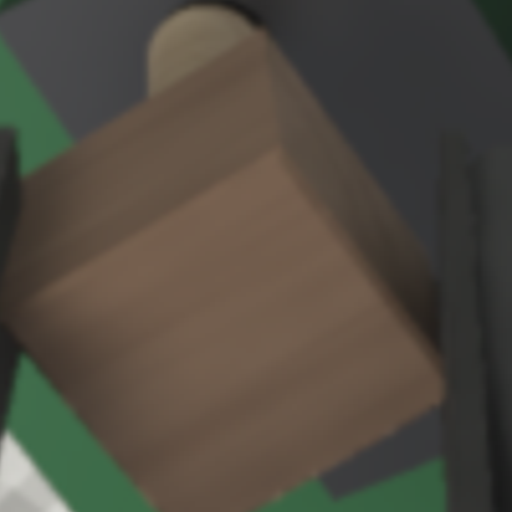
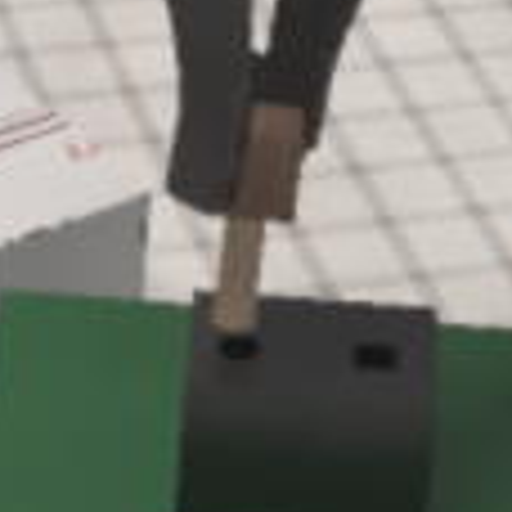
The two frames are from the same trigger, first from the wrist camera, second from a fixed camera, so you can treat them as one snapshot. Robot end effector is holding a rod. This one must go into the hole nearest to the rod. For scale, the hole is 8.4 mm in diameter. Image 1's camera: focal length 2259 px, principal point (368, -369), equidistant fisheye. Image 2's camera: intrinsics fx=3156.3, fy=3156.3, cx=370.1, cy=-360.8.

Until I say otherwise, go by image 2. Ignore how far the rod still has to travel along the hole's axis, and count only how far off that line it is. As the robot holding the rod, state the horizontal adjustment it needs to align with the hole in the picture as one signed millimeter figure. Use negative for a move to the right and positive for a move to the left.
-1.4 mm

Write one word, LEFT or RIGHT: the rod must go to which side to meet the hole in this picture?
RIGHT

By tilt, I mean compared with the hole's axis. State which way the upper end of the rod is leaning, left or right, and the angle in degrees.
Right, 1.9 degrees

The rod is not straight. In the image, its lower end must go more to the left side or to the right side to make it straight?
right

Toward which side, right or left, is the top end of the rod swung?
right

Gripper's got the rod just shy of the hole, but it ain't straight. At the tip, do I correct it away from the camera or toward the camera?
Away

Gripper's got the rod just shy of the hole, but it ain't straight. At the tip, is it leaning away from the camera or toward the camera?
Toward

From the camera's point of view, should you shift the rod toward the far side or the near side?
The near side

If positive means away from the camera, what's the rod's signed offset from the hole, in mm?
+0.8 mm
